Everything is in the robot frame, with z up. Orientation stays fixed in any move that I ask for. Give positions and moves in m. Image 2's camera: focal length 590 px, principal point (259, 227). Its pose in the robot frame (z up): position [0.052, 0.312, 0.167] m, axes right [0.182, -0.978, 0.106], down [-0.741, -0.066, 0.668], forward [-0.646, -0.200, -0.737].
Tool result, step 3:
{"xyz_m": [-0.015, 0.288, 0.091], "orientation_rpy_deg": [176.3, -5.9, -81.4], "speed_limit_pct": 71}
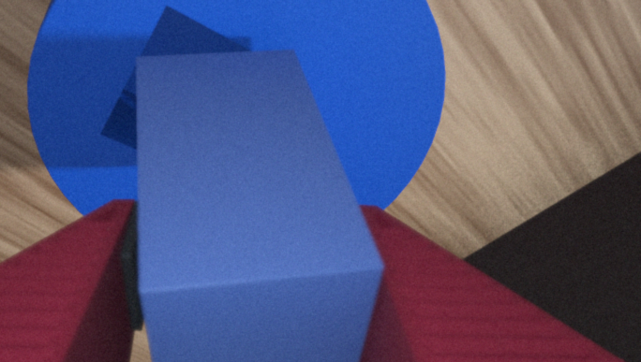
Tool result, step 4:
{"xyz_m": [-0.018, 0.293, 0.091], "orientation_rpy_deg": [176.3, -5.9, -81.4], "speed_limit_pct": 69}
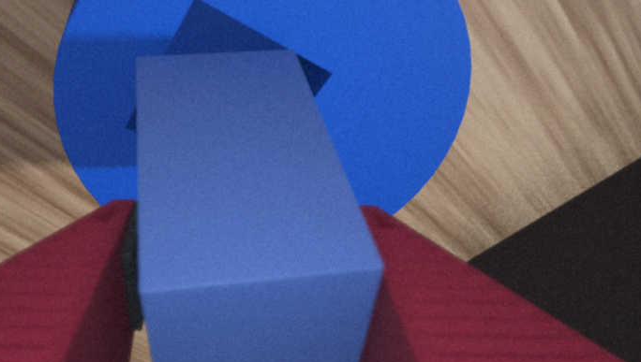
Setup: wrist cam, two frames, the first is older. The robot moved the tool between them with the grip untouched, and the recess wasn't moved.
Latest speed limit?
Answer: 69%

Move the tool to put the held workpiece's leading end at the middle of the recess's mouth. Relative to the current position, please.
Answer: [0.002, -0.002, -0.005]

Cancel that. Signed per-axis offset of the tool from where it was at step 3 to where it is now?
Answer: [-0.003, 0.005, 0.000]
